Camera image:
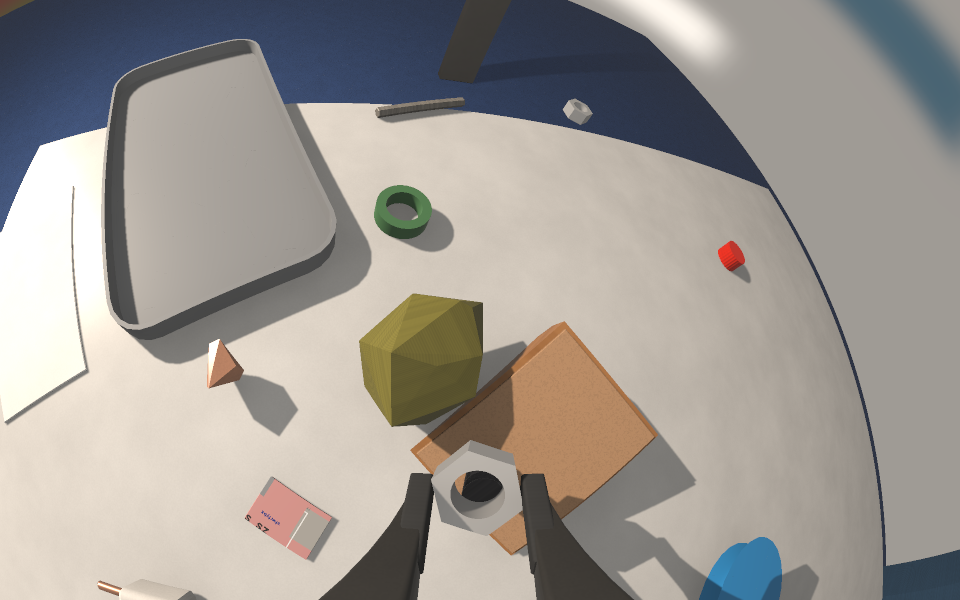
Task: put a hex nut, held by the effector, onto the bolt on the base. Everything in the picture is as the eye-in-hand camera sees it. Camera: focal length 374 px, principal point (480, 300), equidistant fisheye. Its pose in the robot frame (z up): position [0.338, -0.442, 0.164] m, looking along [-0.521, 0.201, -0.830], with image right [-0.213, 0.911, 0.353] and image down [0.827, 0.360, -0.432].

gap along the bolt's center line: 1 mm

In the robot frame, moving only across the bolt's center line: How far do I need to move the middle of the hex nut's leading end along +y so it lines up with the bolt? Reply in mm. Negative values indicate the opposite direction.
4
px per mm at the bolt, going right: 2.9
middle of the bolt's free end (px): (483, 499)

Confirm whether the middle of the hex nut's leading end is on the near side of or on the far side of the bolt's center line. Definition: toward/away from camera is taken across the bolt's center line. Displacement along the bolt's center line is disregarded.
near side

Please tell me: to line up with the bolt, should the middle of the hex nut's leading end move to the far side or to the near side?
far side

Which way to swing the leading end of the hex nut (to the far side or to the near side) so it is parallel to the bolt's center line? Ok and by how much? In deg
0 degrees

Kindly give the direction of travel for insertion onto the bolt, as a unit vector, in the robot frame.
[-0.42, 0.27, -0.87]
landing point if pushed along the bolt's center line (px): (479, 479)

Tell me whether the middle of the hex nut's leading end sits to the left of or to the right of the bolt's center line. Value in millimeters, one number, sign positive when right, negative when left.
-2
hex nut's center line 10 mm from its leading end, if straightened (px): (478, 491)
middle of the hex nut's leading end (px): (479, 480)

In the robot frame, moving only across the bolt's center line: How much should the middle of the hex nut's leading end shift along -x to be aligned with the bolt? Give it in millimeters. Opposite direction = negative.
-6
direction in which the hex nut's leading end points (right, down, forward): [0.03, 0.13, 0.99]

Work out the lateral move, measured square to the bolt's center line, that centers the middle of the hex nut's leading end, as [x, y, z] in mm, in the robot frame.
[6.4, 4.0, -1.8]
